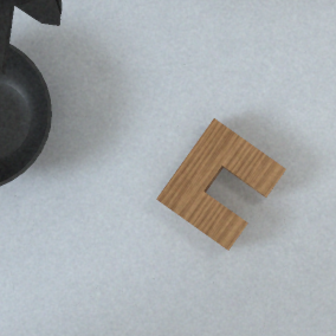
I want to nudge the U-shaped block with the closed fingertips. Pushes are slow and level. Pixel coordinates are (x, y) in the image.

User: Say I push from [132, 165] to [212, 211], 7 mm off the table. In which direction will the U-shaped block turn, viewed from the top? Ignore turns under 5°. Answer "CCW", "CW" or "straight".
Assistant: CCW
